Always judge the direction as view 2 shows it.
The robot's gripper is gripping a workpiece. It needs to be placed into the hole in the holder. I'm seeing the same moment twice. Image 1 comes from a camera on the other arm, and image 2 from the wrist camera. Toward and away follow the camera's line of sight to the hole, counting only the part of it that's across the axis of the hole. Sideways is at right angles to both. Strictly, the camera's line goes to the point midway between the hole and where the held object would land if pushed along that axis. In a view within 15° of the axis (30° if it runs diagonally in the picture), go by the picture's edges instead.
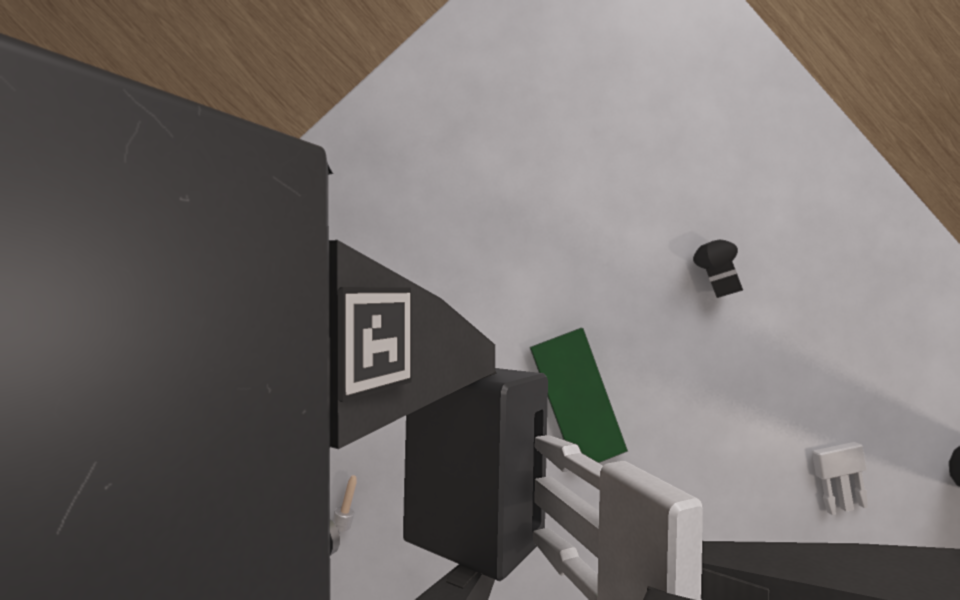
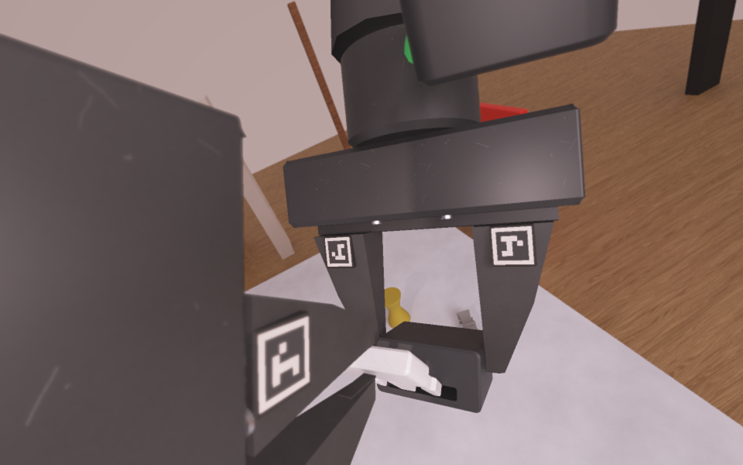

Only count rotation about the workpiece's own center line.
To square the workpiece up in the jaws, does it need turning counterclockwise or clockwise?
clockwise
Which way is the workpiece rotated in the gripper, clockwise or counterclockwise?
counterclockwise
